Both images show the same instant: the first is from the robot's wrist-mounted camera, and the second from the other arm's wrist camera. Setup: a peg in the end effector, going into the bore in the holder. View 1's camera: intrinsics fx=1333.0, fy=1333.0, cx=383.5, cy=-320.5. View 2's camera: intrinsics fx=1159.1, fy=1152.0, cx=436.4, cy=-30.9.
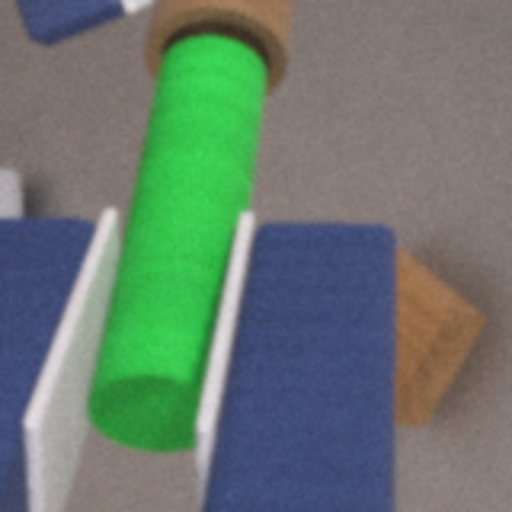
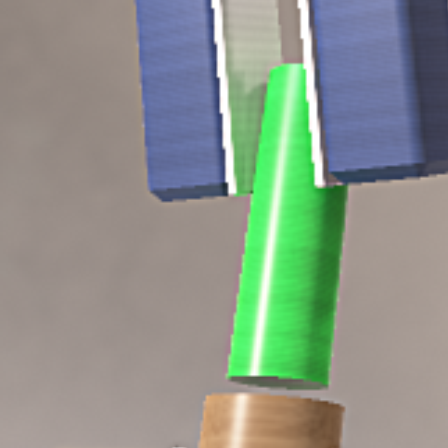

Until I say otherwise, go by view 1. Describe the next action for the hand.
It's lined up and straight, so push it straight in.
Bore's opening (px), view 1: [215, 60]
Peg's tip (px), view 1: [213, 75]
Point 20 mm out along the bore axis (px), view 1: [189, 220]
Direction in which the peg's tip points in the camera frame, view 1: [0.02, -0.52, 0.85]
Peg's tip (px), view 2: [278, 382]
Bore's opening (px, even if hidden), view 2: [275, 402]
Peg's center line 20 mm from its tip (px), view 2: [298, 208]
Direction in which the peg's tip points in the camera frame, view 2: [-0.06, 0.89, -0.45]
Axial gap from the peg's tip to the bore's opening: 2.1 mm
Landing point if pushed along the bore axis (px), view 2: [275, 402]
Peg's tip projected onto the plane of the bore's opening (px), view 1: [215, 60]
